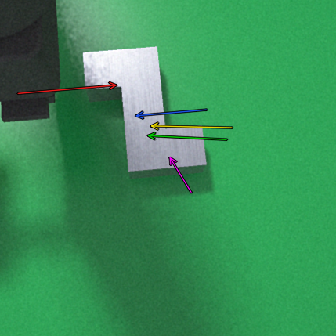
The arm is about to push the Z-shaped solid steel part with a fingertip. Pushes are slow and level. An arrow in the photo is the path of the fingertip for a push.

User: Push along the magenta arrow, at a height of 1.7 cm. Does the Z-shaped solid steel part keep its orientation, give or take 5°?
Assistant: Yes.
